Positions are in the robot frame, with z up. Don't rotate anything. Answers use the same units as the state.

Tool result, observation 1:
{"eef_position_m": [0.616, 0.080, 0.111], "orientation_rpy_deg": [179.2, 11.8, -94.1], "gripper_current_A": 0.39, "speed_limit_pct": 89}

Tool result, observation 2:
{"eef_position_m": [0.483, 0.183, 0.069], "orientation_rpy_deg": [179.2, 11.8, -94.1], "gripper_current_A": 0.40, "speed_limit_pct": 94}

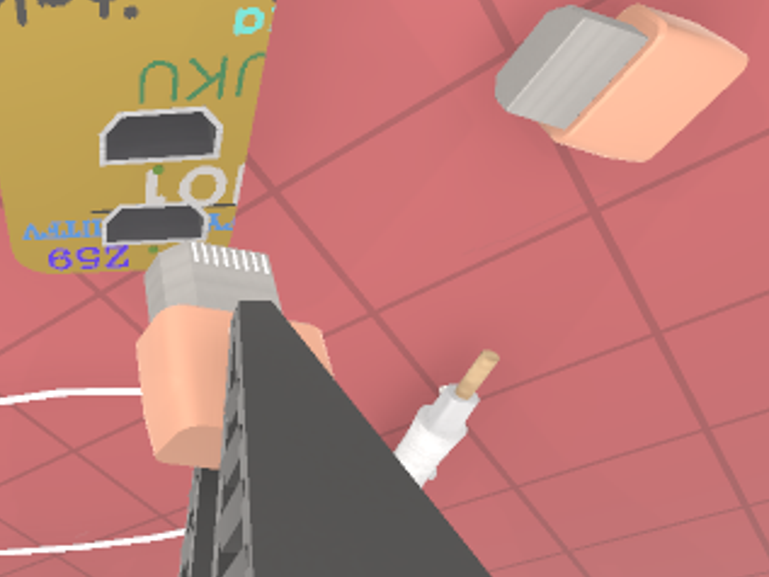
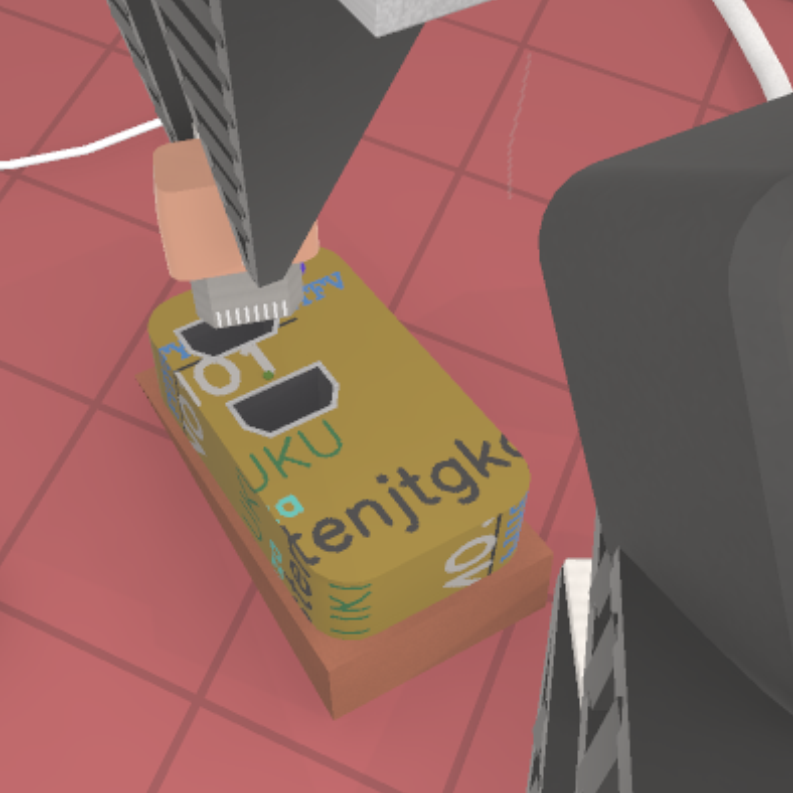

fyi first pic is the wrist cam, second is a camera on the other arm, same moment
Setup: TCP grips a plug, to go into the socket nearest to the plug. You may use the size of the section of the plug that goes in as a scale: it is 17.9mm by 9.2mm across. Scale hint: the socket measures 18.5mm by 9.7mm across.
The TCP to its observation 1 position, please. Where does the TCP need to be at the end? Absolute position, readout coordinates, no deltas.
[0.616, 0.080, 0.111]
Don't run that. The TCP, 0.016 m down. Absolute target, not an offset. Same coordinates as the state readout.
[0.483, 0.183, 0.053]
